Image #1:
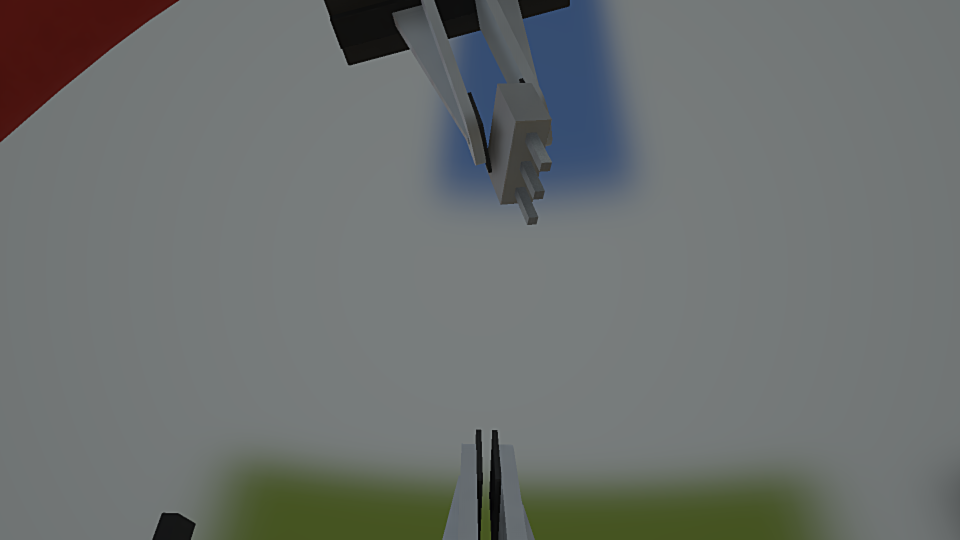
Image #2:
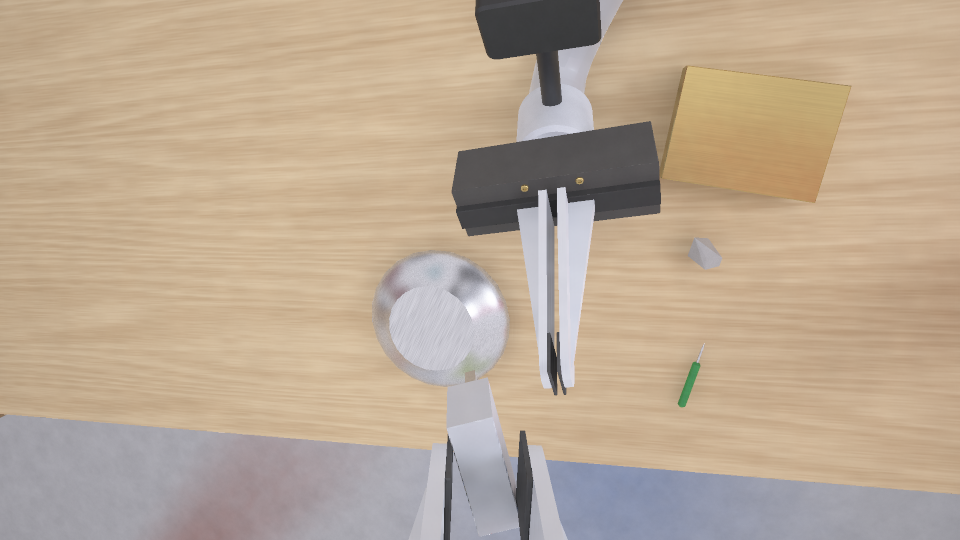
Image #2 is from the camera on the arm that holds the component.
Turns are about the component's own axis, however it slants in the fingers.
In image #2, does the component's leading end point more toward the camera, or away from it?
Away

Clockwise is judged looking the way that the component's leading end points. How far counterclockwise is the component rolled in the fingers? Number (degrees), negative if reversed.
16
